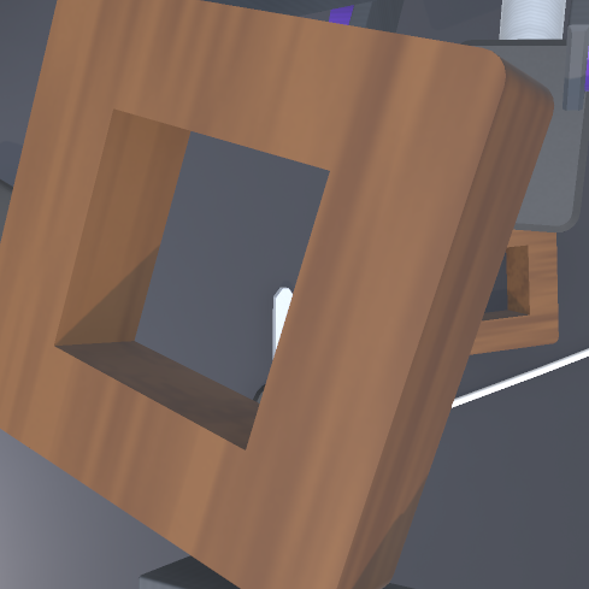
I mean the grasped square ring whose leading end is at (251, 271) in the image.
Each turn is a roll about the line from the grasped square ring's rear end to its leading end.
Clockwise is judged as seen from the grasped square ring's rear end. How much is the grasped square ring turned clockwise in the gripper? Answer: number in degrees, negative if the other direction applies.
+18.2
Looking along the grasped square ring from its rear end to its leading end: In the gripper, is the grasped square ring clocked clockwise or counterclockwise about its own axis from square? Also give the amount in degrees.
clockwise, 18.2°
